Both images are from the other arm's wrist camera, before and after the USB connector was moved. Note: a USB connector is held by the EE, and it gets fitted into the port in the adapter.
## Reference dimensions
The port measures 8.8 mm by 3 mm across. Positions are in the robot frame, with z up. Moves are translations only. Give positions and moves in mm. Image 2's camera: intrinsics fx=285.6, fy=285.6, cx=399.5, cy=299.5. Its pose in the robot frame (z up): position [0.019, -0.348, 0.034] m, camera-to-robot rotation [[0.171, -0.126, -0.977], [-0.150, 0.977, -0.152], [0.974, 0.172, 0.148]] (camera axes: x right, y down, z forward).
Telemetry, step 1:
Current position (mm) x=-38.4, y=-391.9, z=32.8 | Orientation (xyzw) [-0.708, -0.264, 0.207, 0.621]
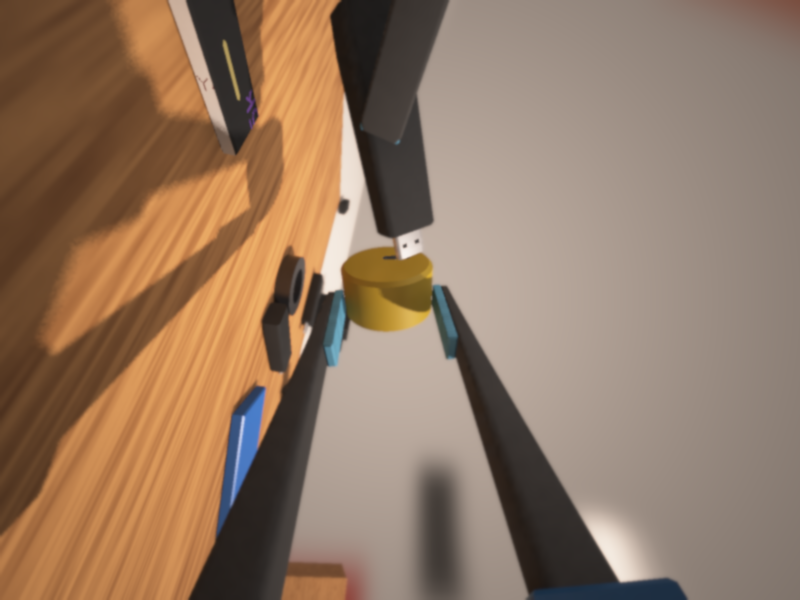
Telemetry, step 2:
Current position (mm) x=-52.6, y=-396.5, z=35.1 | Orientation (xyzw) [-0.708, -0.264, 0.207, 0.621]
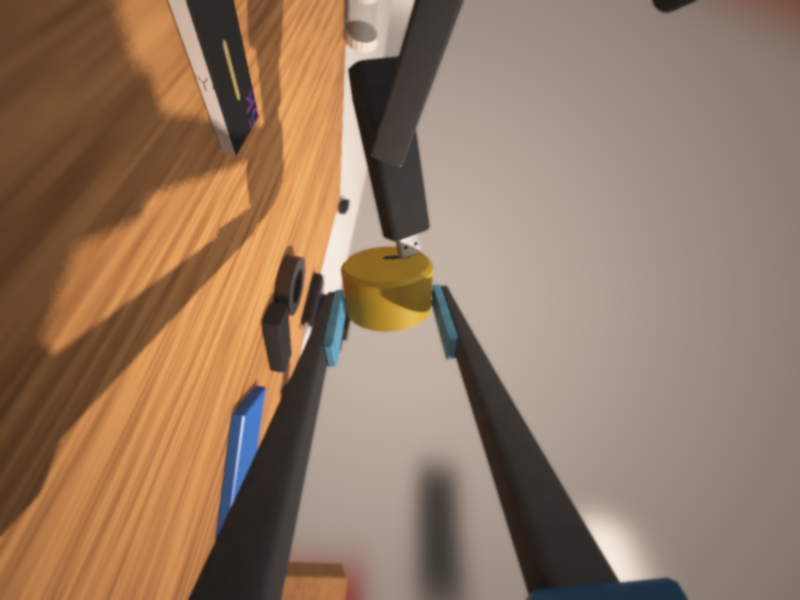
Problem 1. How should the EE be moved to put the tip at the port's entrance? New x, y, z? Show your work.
Now at x=-52.6, y=-396.5, z=35.1
Move by x=-1.1, y=1.4, z=-4.2
x: -52.6 - 1.1 = -53.7
y: -396.5 + 1.4 = -395.1
z: 35.1 - 4.2 = 30.9
Final answer: x=-53.7, y=-395.1, z=30.9
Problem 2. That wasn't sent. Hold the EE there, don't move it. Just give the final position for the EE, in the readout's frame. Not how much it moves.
x=-52.6, y=-396.5, z=35.1
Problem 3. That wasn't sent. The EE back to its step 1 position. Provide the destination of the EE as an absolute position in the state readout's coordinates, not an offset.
x=-38.4, y=-391.9, z=32.8
